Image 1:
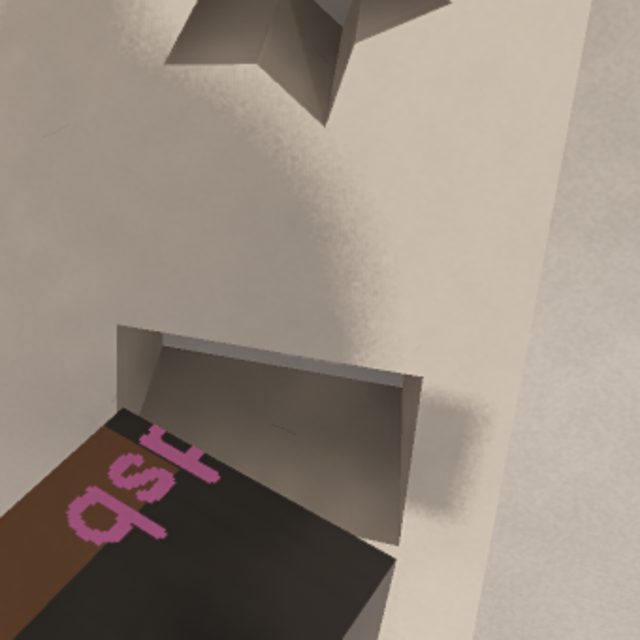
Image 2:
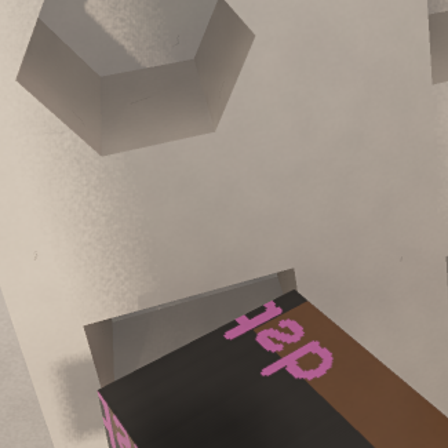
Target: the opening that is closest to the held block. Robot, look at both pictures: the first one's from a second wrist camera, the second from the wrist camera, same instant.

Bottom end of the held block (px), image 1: (238, 550)
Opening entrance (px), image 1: (256, 434)
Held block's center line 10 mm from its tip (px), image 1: (189, 609)
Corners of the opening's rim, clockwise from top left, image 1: (117, 324), (423, 376), (399, 546), (116, 483)
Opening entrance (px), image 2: (205, 353)
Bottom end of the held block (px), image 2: (210, 393)
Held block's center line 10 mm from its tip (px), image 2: (245, 432)
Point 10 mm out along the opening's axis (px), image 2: (212, 396)
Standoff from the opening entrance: 14 mm
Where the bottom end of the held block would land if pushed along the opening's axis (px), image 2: (200, 332)
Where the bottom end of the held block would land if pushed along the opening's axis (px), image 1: (255, 464)
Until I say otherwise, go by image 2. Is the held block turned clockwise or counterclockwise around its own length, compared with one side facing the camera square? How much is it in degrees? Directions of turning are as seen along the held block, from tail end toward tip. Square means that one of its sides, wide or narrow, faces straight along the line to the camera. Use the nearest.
Clockwise, 23°
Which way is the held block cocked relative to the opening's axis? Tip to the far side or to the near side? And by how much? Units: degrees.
Far side, 1°
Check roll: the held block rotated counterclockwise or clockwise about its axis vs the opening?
Clockwise
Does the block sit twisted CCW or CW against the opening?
It sits twisted 4° CW.
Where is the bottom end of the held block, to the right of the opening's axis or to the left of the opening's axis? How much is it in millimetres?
0 mm
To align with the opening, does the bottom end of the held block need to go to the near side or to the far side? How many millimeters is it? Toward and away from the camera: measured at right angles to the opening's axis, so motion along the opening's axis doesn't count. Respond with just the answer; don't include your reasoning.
Far side, 4 mm
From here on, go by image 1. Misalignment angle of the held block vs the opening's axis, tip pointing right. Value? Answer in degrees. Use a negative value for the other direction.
21
